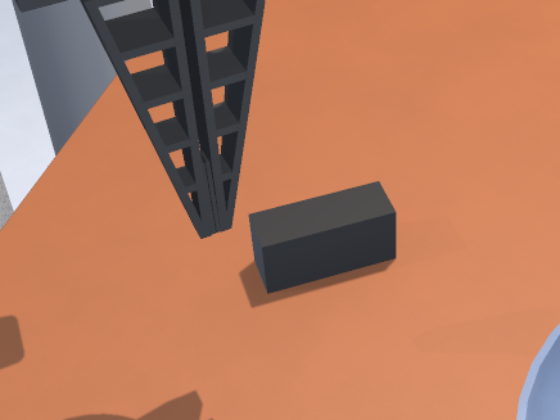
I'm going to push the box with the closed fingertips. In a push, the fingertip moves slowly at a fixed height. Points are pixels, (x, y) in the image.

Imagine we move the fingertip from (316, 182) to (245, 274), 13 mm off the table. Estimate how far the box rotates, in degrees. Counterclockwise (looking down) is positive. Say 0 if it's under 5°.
30
